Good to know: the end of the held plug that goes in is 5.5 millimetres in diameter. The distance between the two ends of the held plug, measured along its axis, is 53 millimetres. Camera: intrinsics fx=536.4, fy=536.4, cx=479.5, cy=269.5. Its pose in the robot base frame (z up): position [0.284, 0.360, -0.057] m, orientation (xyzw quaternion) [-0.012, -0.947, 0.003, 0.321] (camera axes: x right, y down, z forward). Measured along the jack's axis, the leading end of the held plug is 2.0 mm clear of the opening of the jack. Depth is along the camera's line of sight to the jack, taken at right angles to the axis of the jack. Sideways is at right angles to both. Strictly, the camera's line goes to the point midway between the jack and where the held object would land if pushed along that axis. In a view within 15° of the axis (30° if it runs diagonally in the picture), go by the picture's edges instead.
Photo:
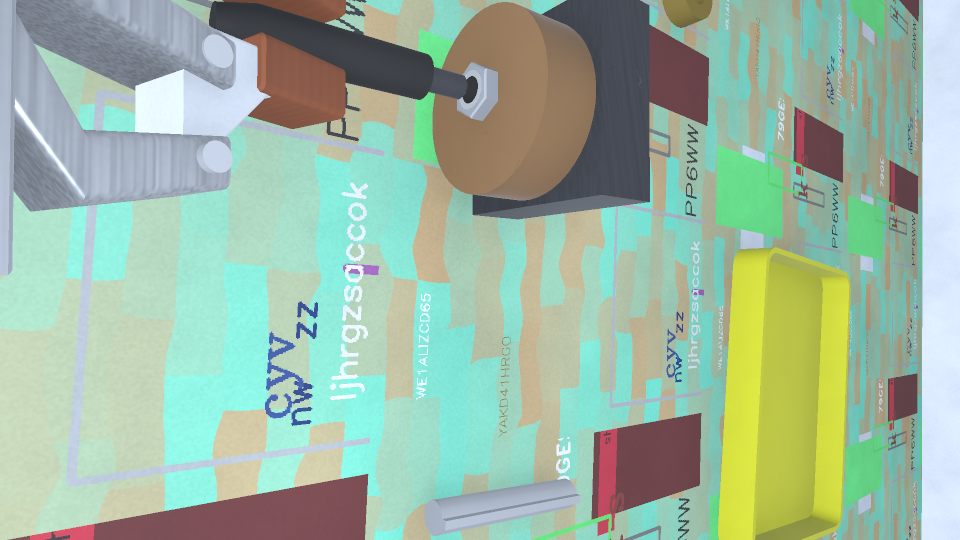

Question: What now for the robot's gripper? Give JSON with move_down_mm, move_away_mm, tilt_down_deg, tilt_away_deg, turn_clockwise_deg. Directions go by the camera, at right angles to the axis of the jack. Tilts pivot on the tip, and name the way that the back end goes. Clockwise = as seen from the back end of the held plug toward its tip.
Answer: {"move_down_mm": 0.0, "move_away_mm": -0.2, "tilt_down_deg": 0, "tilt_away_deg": 0, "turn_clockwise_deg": 0}
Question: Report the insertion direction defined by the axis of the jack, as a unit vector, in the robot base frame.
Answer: [-1.00, 0.04, 0.00]
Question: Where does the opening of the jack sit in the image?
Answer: [470, 89]
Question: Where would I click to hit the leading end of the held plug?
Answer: [462, 87]
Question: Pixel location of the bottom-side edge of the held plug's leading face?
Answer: [460, 96]
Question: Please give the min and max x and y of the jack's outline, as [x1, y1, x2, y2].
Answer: [462, 76, 478, 103]
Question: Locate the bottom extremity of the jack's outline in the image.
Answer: [466, 103]
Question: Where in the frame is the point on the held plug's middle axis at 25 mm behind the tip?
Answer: [362, 61]
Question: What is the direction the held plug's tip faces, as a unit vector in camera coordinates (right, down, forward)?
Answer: [0.79, 0.01, 0.61]
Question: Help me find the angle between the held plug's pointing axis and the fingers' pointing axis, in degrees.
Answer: 21.5
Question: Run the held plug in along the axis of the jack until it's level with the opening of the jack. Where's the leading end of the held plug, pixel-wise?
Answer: [469, 89]
